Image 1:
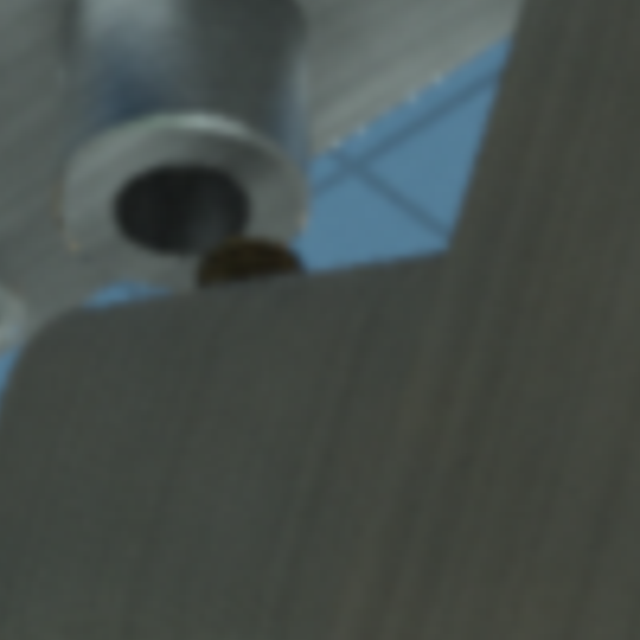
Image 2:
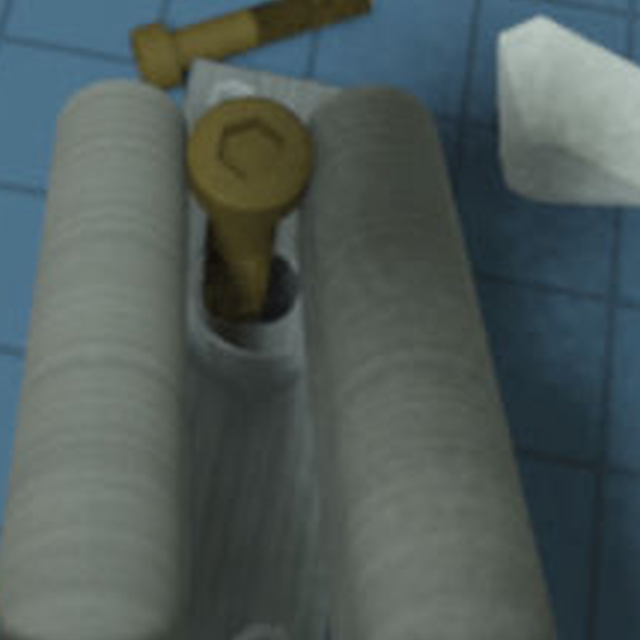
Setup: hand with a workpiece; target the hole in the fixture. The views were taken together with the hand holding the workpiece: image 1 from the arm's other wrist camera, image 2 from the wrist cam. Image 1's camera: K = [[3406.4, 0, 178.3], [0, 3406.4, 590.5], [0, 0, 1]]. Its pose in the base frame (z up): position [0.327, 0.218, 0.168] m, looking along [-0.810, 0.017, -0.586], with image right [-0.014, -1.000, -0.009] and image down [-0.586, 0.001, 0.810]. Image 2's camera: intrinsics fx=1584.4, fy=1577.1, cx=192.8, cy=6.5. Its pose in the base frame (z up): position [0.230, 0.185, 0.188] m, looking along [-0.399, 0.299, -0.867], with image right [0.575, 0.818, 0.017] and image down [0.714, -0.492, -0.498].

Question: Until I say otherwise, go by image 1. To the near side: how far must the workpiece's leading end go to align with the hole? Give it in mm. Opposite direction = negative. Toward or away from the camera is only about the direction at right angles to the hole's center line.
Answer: -0.6
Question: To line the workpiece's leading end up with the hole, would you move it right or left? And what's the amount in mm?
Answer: 3.7 mm left
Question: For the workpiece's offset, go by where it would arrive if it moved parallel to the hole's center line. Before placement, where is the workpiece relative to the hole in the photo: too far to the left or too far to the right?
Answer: It's too far to the right.
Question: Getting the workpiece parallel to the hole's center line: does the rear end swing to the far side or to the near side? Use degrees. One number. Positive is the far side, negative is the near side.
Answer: 0
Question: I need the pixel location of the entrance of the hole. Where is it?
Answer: (181, 210)
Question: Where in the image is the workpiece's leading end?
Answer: (251, 271)
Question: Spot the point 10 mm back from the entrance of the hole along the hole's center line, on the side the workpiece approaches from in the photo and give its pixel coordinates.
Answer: (180, 356)
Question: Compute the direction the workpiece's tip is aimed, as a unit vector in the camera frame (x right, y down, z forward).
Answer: [0.01, -0.81, 0.59]
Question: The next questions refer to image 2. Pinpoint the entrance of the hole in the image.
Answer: (259, 286)
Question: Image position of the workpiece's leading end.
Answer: (233, 295)
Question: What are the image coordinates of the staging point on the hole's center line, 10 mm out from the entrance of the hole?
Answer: (265, 247)
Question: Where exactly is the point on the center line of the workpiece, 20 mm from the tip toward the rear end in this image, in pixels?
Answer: (243, 211)
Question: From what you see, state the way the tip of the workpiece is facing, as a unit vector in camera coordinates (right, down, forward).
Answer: [-0.02, 0.50, 0.87]
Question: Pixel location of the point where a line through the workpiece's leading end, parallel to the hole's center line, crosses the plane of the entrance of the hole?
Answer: (231, 312)
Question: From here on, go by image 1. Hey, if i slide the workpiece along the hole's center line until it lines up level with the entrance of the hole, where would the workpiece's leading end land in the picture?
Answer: (251, 203)
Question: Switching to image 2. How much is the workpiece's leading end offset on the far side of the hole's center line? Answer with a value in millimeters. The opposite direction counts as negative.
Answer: -2.9
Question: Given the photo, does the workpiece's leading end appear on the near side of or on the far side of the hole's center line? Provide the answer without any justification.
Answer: near side
